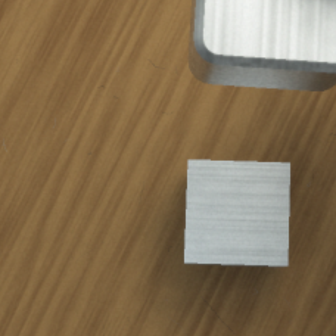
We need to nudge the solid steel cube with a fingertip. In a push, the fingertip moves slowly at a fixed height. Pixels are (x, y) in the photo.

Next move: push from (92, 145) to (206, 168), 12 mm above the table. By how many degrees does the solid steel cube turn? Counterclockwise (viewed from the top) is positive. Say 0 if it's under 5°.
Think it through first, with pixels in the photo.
In the photo, it goes mostly right.
The center of mass is at (236, 215).
The push's line passes above the center of mass.
Pushing right, above the center of mass, turns it clockwise.
Answer: -47
